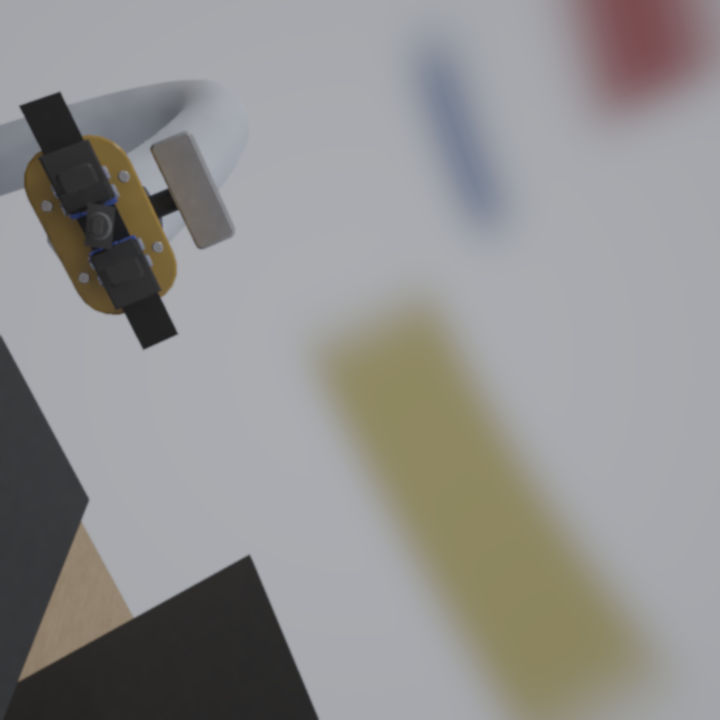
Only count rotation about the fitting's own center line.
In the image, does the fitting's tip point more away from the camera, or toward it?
toward

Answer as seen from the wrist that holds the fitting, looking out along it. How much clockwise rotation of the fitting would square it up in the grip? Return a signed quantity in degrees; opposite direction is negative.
31
